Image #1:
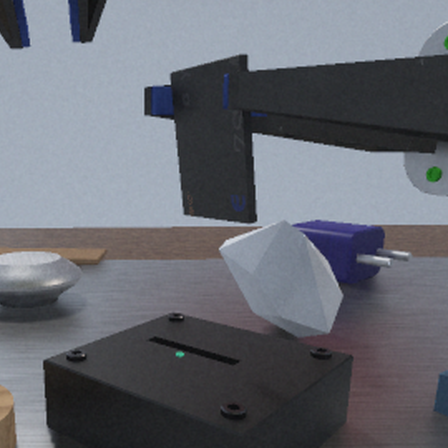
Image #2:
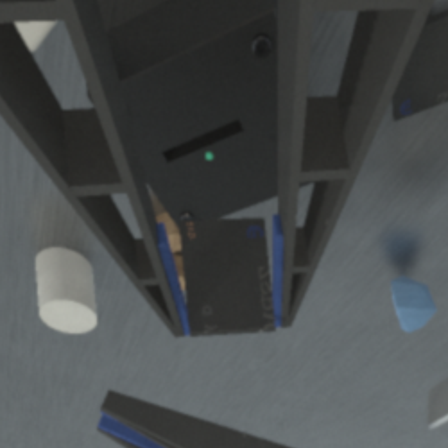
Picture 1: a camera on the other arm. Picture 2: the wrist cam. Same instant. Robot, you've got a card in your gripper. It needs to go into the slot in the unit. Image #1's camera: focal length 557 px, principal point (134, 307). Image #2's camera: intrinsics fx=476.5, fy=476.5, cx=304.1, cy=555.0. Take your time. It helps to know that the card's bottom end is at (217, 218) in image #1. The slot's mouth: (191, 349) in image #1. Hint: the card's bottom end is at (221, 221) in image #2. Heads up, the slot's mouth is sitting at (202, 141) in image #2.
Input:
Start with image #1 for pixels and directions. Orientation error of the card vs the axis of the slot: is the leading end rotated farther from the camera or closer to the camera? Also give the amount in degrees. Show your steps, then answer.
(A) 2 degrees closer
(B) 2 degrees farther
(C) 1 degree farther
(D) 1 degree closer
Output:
If it were straight, the card would be seen about 82° from end-on
It's seen about 80° from end-on
Its tail end leans 82 - 80 = 2° closer to the camera, so its leading end points farther from the camera
Answer: B
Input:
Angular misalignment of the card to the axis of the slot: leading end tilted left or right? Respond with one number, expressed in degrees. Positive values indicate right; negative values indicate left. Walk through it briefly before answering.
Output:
Leading end at (217, 218)
30 mm back along its center line: (206, 74)
If it were straight, that would be at (222, 73)
The difference has a component of 16.4 px left
At about 4.86 px/mm, that's 16.4 / 4.86 = 3.4 mm
Its tail end leans asin(3.4 / 30) = 7° that way, so its leading end points right
Answer: 7
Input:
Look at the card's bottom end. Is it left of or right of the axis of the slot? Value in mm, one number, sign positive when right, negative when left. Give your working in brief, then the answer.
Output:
Leading end at (217, 218), slot at (191, 349)
Gap along the axis ≈ 31.3 mm
Pushed straight in, it lands at (213, 350)
Its miss has a component of 21.6 px right
Scale that way ≈ 4.2 px/mm
Offset = 21.6 / 4.2 = 5.1 mm
Answer: 5.1
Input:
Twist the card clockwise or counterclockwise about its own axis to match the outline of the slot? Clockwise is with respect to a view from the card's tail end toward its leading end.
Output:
counterclockwise
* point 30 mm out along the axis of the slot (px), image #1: (194, 224)
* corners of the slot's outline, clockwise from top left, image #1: (146, 340), (155, 336), (241, 360), (233, 365)
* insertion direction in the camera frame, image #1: [0.01, 0.96, 0.29]
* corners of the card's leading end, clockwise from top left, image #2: (178, 220), (264, 216), (264, 222), (179, 225)
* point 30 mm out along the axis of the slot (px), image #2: (213, 230)
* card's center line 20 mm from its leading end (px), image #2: (228, 290)
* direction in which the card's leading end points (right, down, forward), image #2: [-0.10, -0.99, 0.02]
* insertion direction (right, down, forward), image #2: [-0.14, -0.98, 0.13]
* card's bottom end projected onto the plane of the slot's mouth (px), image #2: (209, 125)
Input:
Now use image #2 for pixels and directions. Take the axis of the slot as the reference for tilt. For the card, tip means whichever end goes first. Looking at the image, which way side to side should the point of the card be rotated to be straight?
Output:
Left
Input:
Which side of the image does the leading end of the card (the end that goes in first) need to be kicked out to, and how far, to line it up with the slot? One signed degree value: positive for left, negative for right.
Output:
2°
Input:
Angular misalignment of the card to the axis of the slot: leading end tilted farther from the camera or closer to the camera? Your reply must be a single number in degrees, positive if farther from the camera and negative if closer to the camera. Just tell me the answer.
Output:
-7
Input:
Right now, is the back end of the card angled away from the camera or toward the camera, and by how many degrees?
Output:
Away from the camera, 7 degrees
